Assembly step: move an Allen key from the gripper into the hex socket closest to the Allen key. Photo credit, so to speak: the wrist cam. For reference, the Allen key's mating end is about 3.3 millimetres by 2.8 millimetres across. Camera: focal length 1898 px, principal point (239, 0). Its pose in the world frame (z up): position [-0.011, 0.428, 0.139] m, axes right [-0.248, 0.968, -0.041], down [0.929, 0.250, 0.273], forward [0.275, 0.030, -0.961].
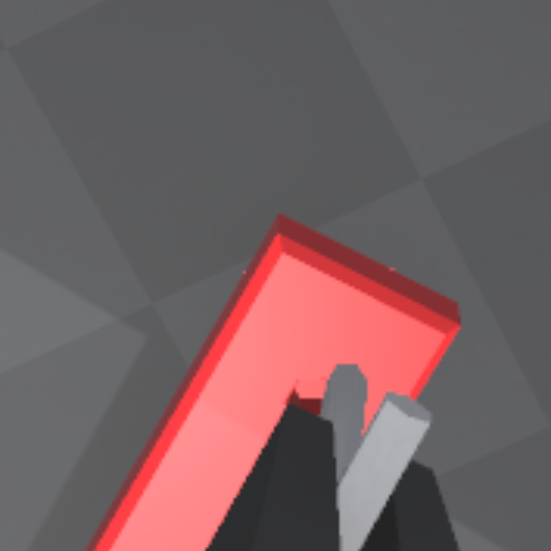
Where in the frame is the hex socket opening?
(312, 401)
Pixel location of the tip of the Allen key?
(347, 381)
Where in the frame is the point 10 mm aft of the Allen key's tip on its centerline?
(340, 429)
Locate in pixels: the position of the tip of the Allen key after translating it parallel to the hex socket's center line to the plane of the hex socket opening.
(347, 365)
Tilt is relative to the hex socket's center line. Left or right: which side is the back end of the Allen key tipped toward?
Left
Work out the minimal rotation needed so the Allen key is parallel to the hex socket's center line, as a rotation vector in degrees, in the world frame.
[-6, 7, 0]
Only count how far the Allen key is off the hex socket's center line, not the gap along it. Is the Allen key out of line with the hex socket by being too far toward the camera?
Yes
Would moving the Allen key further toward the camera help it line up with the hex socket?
No
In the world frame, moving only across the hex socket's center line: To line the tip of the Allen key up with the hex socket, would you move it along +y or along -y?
-y
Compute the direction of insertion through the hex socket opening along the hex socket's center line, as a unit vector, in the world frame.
[0.00, 0.00, -1.00]
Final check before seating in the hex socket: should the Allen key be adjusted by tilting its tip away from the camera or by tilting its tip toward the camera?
It should be adjusted by tilting its tip 7.8° toward the camera.
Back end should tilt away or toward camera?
away
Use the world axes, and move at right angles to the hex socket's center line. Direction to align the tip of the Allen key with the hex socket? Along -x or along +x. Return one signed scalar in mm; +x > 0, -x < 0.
3.7
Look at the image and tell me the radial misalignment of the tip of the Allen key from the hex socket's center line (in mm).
4.1
